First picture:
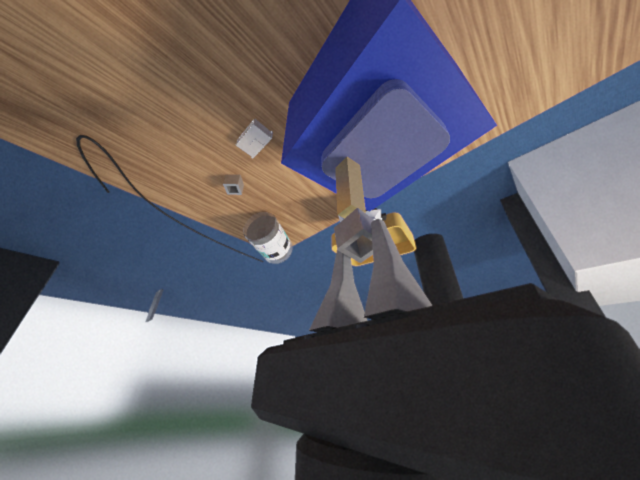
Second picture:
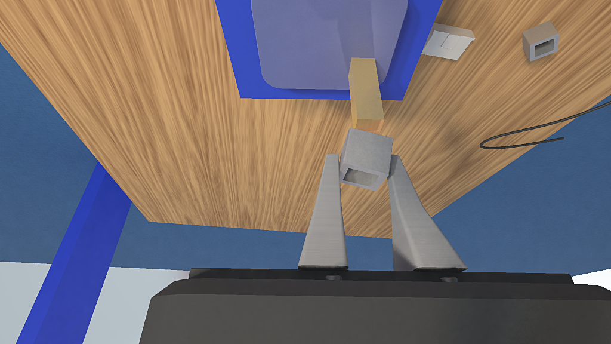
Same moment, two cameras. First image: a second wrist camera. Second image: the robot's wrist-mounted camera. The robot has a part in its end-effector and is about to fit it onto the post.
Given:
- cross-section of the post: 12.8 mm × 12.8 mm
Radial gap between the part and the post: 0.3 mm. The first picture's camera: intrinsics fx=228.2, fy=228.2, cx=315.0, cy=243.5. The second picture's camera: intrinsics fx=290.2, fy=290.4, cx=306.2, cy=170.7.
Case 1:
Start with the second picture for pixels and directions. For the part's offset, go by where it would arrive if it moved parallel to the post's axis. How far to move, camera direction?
1.5 mm away from the camera.
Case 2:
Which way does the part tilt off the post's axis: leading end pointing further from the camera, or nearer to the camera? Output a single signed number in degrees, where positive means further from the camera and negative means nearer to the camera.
-2
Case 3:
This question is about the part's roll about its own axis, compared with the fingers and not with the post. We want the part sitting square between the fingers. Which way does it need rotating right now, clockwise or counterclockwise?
It needs rotating counterclockwise, by 4°.
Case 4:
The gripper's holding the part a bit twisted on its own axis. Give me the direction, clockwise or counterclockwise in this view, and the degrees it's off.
Clockwise, 4°
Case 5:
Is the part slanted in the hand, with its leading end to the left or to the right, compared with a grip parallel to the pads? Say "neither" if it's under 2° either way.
Right
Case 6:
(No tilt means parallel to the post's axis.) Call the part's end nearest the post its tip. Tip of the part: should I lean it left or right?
Left.
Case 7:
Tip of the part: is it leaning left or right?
Right.
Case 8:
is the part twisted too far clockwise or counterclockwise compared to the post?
clockwise
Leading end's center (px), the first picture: (356, 225)
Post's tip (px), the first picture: (351, 213)
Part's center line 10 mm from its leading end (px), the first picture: (359, 237)
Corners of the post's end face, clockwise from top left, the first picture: (337, 215), (351, 204), (365, 212), (351, 222)
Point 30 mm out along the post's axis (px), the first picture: (355, 255)
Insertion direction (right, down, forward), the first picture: [0.01, -0.86, 0.51]
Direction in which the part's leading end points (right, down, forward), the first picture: [-0.04, -0.72, 0.70]
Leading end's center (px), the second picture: (366, 143)
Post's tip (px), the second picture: (368, 128)
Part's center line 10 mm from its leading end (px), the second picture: (362, 162)
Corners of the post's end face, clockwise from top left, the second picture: (357, 119), (384, 119), (378, 136), (353, 135)
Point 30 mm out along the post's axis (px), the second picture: (374, 181)
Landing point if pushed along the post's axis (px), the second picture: (364, 126)
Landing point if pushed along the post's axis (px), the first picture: (355, 212)
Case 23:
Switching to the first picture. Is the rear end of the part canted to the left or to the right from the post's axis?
Right
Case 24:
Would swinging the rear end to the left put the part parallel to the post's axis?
Yes
